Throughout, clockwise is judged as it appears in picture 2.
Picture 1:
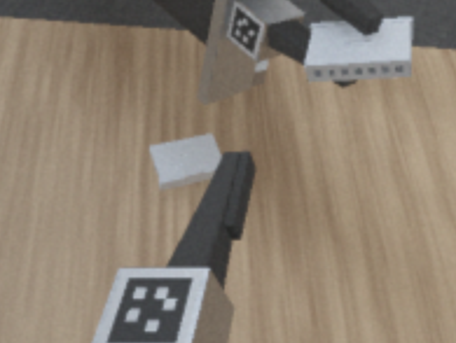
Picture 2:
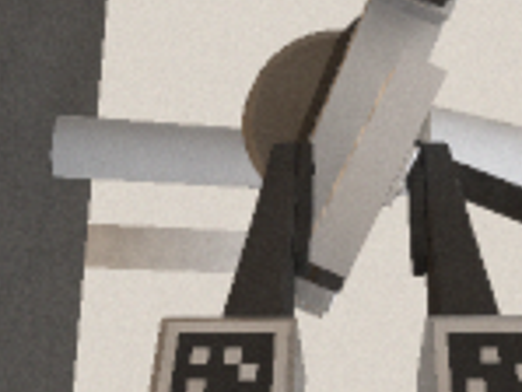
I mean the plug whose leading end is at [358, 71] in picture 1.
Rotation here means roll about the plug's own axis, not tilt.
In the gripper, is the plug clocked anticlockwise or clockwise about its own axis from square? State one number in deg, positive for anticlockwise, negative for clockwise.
-26
